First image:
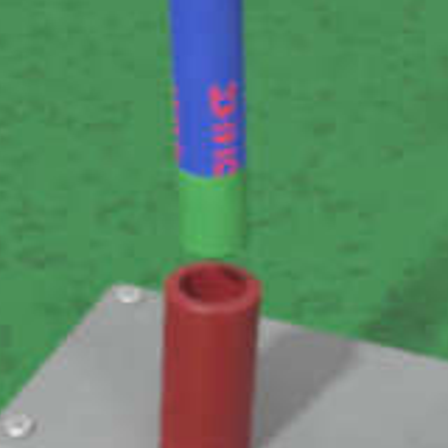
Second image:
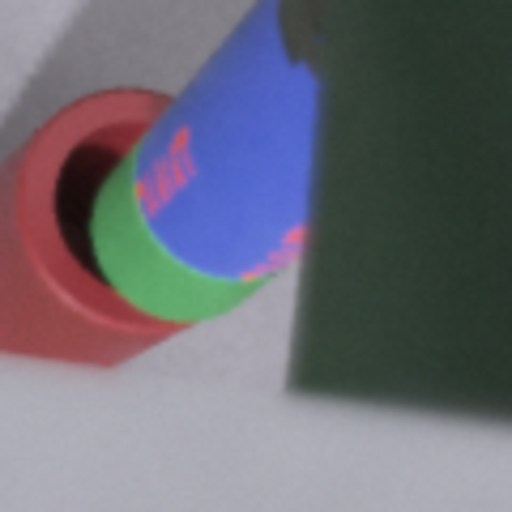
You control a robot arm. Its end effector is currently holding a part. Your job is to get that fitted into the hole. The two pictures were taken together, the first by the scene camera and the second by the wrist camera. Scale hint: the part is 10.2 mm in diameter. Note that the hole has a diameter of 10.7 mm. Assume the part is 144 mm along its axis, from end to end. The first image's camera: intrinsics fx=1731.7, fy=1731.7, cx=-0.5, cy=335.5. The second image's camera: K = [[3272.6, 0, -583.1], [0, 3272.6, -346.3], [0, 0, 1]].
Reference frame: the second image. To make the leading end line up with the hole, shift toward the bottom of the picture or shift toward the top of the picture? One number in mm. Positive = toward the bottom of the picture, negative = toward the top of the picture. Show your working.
Leading end at (177, 236), hole at (139, 207)
Gap along the axis ≈ 8.7 mm
Pushed straight in, it lands at (138, 262)
Its miss has a component of 54.4 px toward the bottom of the picture
Scale that way ≈ 16.48 px/mm
Offset = 54.4 / 16.48 = 3.3 mm
Answer: -3.3
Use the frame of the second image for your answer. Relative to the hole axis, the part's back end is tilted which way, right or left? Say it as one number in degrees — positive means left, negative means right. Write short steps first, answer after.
Leading end at (177, 236)
30 mm back along its center line: (296, 118)
If it were straight, that would be at (344, 130)
The difference has a component of 45.6 px left
At about 19.82 px/mm, that's 45.6 / 19.82 = 2.3 mm
Its back end leans asin(2.3 / 30) = 4° that way, so its leading end points right
Answer: 4
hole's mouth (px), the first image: (213, 284)
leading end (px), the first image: (215, 246)
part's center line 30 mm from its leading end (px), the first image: (208, 62)
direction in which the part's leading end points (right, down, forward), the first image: [0.10, 0.85, 0.52]
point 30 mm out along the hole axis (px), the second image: (291, 102)
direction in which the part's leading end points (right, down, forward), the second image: [0.02, 0.36, 0.93]
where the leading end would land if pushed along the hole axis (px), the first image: (212, 295)
